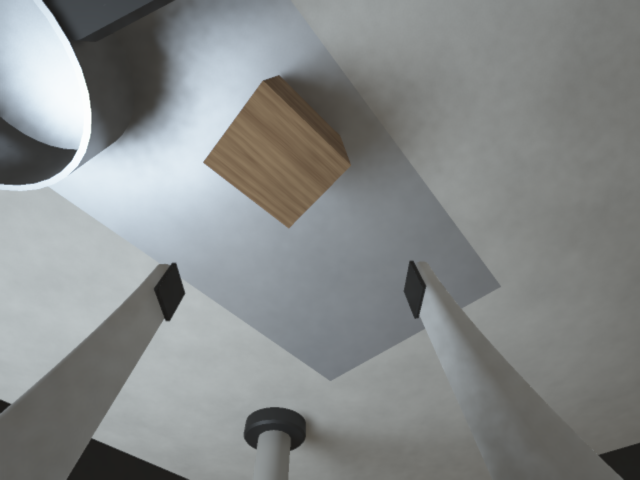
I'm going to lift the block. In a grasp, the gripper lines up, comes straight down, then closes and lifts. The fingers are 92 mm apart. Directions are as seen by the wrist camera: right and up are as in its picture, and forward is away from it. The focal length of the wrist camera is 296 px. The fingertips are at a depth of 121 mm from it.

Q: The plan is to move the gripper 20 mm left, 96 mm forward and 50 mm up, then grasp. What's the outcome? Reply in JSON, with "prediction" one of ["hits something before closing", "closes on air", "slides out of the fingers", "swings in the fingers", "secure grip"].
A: {"prediction": "slides out of the fingers"}
